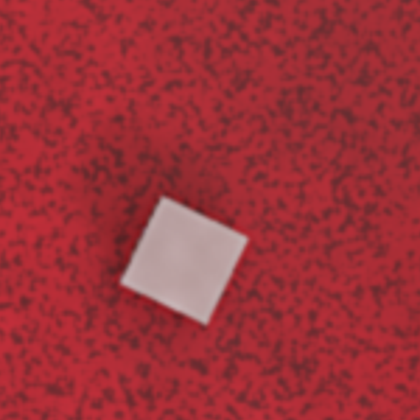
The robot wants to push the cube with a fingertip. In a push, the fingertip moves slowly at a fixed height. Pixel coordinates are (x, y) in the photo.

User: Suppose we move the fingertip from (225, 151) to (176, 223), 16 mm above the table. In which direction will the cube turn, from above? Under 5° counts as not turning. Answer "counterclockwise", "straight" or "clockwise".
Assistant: counterclockwise

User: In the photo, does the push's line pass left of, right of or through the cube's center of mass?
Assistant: Left of it

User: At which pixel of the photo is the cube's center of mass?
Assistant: (181, 260)
